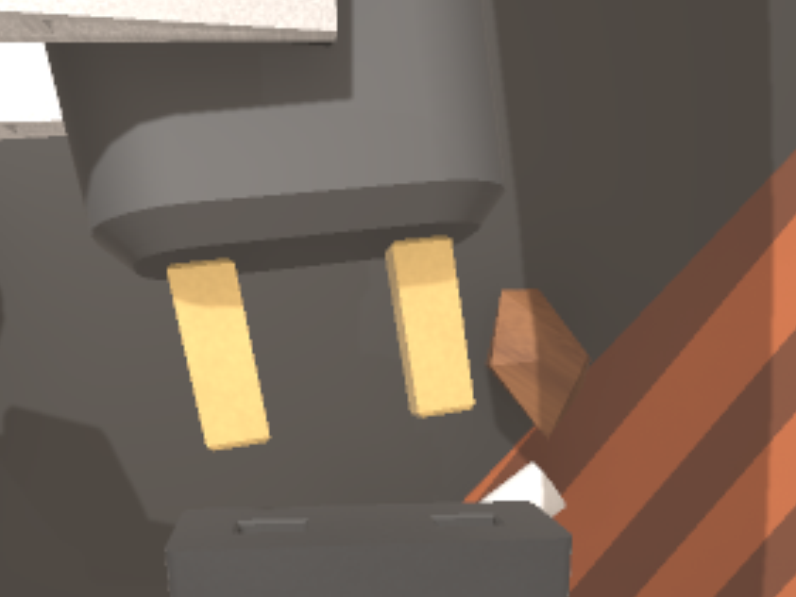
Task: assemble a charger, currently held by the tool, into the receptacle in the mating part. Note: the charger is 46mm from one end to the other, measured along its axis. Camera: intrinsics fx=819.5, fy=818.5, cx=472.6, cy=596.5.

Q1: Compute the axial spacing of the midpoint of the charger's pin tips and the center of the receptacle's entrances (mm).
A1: 10.6 mm
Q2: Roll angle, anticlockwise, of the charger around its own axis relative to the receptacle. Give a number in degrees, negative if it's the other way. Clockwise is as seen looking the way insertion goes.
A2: 5
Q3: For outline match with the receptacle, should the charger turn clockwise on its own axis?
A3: yes
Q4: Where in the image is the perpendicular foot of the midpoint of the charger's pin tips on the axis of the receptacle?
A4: (369, 427)
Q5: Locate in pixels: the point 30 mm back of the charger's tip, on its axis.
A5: (287, 118)
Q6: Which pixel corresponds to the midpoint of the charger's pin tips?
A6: (344, 429)
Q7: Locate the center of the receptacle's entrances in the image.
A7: (371, 522)
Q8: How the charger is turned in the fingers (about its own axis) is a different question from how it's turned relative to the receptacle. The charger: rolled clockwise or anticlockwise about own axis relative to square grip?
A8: anticlockwise
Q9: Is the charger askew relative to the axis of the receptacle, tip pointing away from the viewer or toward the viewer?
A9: toward
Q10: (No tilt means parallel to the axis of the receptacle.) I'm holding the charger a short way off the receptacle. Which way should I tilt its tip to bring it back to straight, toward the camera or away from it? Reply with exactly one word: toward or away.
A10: away
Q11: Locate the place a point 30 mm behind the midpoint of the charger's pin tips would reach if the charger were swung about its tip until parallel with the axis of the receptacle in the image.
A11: (334, 108)
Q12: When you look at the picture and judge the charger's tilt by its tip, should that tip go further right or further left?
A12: The tip should go further left.
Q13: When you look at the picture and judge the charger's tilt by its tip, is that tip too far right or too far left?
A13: The tip is too far right.
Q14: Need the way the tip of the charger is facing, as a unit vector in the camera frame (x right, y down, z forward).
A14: [0.14, 0.96, 0.26]
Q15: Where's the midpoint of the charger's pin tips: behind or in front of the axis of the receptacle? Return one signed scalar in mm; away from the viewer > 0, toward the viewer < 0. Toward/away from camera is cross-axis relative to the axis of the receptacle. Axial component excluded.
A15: -1.1
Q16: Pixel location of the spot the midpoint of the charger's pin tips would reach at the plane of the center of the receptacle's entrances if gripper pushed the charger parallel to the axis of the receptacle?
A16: (346, 525)
